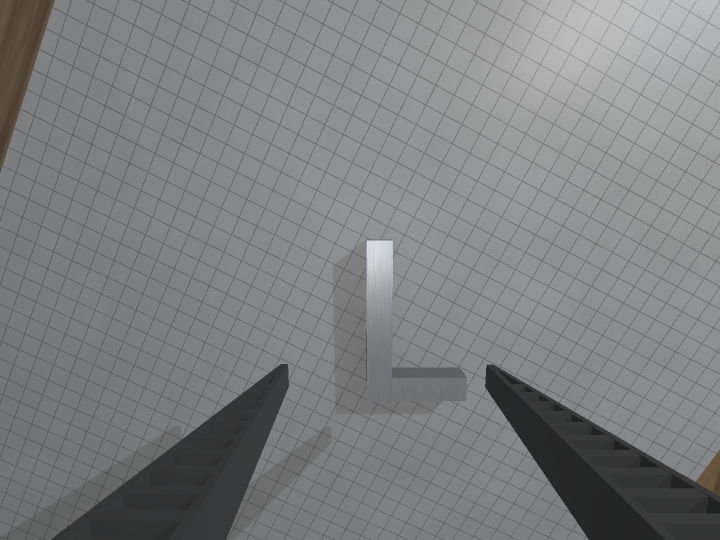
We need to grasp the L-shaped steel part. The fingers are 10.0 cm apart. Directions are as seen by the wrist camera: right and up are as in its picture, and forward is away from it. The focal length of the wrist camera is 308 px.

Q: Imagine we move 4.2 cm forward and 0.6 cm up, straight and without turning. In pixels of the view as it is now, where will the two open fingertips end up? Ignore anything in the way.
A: (304, 343) and (459, 343)

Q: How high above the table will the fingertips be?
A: 1.6 cm

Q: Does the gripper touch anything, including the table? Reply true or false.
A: false

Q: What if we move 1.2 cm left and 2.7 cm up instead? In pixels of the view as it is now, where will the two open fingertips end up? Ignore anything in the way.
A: (264, 322) and (461, 323)

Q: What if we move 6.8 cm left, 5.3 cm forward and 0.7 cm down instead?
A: (206, 359) and (353, 359)
